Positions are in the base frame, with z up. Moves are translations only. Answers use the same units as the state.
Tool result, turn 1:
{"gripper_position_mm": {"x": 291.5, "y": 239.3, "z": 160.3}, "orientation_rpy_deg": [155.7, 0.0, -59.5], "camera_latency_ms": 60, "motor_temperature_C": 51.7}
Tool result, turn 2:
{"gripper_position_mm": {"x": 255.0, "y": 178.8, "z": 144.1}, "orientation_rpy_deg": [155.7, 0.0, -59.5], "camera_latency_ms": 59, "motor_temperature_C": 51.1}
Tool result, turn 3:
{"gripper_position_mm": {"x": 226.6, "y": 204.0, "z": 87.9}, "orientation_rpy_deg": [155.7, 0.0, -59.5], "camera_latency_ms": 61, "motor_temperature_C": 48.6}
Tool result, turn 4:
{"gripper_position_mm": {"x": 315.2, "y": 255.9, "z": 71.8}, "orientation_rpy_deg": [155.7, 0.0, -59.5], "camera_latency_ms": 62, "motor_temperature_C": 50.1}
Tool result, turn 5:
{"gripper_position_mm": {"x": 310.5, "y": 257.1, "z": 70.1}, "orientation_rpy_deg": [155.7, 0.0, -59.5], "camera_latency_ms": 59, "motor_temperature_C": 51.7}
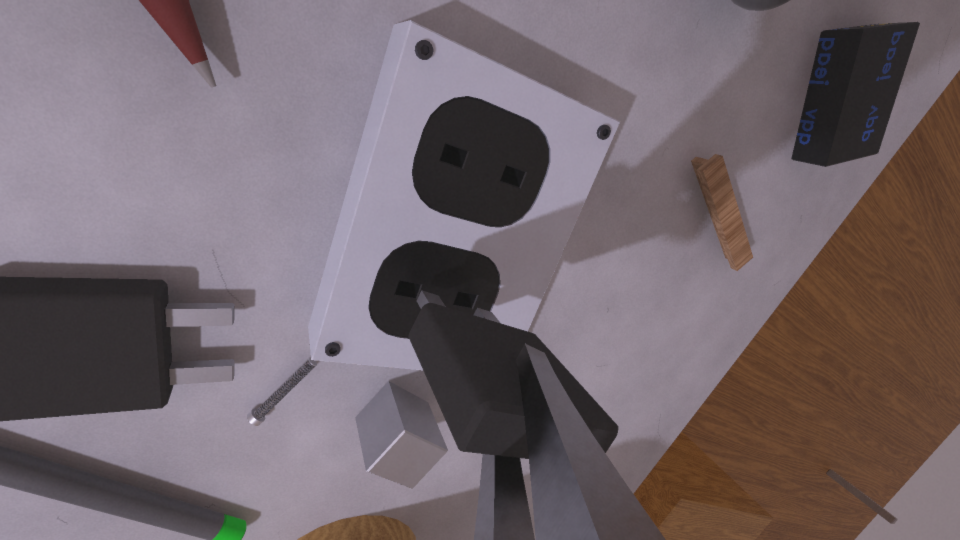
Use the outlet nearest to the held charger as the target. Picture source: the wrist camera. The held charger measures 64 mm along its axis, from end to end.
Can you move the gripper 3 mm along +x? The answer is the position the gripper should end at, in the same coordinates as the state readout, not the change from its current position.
{"x": 313.5, "y": 257.1, "z": 70.1}
